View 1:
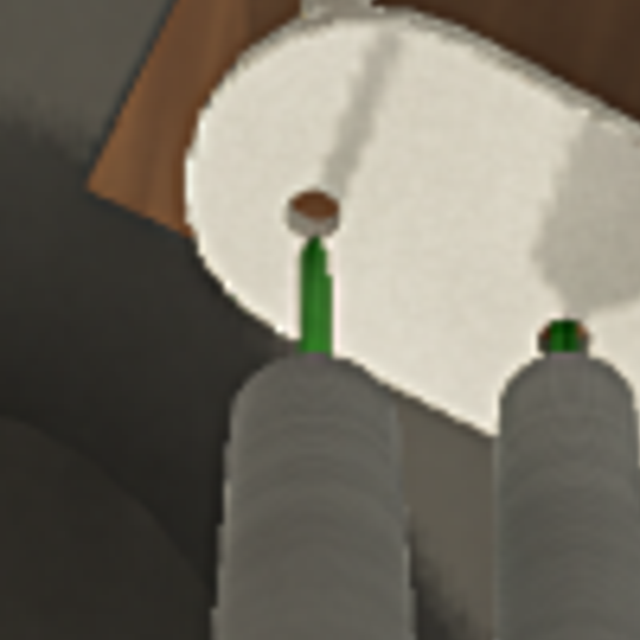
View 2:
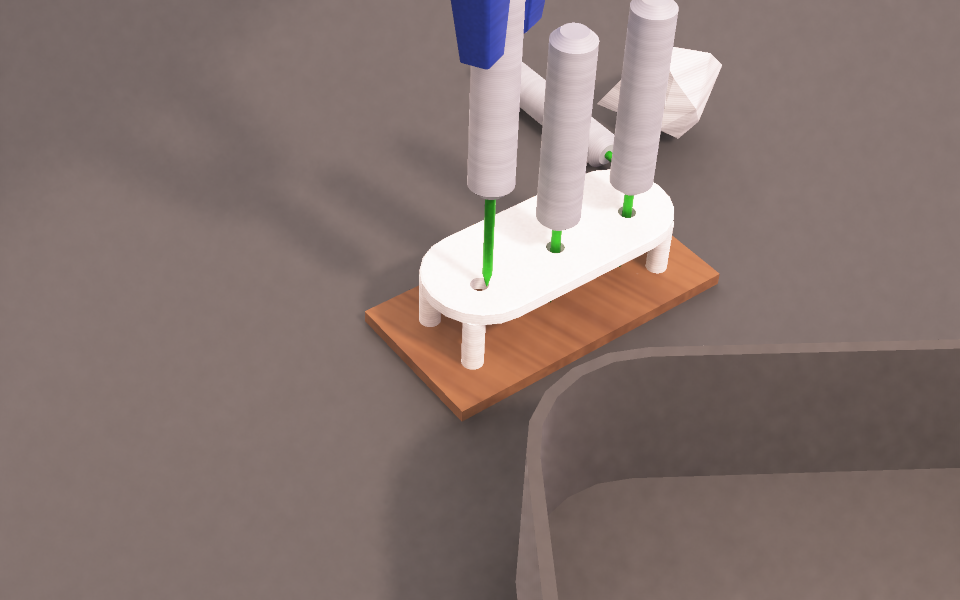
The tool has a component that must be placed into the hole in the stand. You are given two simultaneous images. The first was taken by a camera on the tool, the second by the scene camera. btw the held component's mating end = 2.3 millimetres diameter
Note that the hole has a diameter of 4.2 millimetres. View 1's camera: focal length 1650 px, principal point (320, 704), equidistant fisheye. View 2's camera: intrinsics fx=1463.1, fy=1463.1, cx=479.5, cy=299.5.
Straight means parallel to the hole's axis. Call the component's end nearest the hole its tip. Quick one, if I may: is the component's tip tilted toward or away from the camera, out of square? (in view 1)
Away
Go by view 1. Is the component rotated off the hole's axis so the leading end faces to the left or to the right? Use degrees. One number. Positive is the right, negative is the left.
-5
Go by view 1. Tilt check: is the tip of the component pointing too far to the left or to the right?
left
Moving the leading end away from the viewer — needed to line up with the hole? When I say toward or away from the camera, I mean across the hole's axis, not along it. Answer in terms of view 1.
No
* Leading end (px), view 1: (314, 236)
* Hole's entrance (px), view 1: (313, 215)
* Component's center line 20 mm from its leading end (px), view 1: (314, 373)
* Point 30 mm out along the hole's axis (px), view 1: (263, 454)
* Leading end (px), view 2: (486, 285)
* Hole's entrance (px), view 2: (479, 284)
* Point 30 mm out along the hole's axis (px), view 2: (484, 175)
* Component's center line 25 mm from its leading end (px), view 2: (490, 188)
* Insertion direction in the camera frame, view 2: [-0.03, 0.72, 0.69]
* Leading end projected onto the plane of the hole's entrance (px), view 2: (486, 286)
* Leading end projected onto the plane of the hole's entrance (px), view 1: (314, 235)
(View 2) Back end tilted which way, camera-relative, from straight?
Away from the camera.
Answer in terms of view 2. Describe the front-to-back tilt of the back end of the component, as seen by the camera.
Leaning away from the camera
